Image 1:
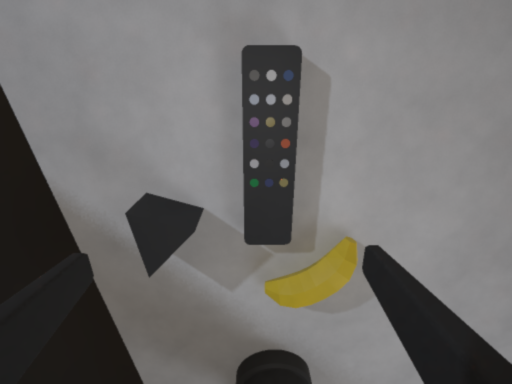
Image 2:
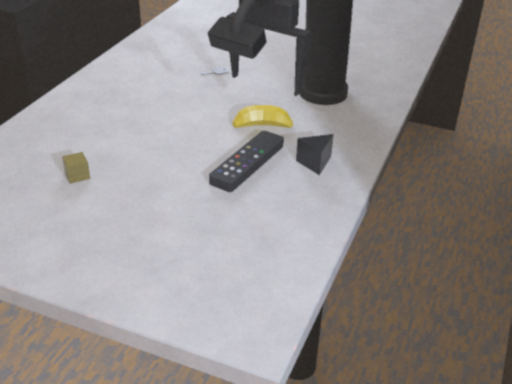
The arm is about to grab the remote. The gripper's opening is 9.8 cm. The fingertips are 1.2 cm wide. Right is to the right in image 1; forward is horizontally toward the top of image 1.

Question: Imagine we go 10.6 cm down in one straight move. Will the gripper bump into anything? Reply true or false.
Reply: false
